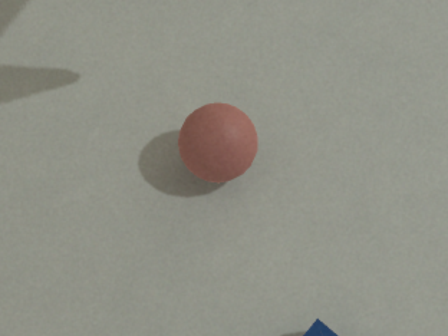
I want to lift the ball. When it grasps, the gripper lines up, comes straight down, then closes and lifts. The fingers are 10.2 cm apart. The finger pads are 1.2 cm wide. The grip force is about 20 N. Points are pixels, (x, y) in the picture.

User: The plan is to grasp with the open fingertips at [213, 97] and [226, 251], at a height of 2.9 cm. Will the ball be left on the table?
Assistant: No
